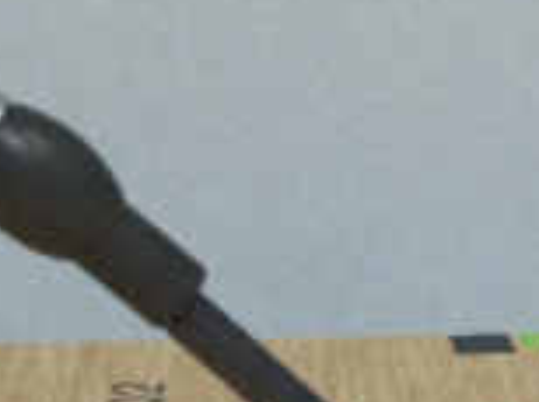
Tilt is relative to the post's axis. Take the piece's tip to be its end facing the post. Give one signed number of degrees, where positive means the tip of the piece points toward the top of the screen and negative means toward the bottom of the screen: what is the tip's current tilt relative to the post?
2
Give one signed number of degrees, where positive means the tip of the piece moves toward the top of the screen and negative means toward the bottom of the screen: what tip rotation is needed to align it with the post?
-2
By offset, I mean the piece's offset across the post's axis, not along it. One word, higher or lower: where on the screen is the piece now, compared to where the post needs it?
higher
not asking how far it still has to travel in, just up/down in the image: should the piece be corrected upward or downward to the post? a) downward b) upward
a
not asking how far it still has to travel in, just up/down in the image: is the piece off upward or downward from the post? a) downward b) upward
b
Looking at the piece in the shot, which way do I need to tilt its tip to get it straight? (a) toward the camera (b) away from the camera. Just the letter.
a
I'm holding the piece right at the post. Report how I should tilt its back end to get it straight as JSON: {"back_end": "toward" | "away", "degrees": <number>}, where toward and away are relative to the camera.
{"back_end": "away", "degrees": 5}
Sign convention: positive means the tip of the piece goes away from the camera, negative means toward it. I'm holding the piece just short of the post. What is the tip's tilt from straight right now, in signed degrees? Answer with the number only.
5
